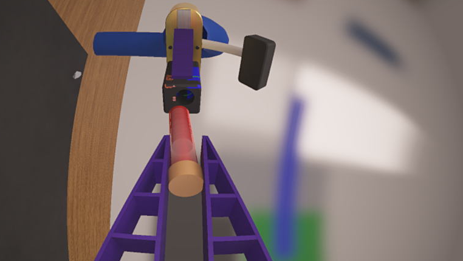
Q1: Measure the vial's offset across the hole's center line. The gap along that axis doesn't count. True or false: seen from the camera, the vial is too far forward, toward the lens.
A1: True
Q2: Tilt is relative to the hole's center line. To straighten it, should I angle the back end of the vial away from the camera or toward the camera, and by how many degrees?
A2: Away from the camera, 5 degrees
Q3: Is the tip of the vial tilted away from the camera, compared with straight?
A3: Yes
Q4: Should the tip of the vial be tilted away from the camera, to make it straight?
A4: No
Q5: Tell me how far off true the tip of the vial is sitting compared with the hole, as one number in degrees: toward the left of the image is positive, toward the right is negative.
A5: 5°
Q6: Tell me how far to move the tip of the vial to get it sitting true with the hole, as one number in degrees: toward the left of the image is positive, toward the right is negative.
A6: -5°
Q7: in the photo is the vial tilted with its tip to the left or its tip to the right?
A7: left
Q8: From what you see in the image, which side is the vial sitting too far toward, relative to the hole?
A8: The left
